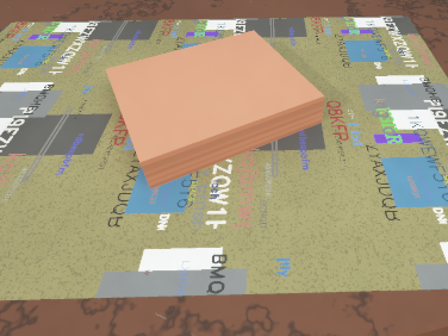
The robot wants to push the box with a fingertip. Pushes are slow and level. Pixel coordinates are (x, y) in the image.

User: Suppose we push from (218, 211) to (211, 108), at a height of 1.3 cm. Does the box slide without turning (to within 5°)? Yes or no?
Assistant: Yes
